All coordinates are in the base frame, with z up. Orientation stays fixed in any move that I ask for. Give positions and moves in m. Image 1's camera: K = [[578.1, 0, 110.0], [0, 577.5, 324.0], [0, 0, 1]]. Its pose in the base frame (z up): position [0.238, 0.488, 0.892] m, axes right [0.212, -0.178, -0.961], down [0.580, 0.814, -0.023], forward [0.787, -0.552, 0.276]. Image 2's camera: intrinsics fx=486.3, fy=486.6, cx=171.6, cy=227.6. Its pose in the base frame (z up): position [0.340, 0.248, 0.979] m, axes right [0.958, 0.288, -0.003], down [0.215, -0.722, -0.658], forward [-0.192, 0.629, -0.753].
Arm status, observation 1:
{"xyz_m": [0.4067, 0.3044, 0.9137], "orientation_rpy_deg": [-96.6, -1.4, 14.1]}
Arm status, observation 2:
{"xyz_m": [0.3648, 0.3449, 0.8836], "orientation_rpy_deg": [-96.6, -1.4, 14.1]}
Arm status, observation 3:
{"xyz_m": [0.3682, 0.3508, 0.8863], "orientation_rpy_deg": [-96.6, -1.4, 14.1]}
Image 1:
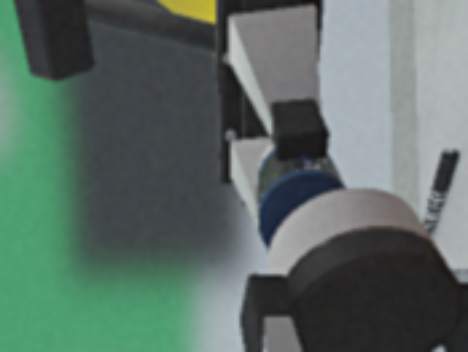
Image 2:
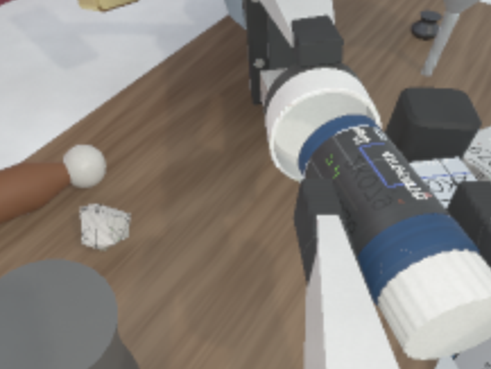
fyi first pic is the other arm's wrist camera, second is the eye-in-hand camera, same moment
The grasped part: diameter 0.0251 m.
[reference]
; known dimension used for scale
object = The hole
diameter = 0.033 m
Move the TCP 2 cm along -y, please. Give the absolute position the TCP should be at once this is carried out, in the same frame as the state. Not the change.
[0.3682, 0.3308, 0.8863]

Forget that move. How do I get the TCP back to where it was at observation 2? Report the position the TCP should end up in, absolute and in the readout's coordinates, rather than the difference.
[0.3648, 0.3449, 0.8836]

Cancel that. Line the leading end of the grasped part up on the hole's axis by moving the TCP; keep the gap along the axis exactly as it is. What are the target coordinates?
[0.3686, 0.3499, 0.8805]
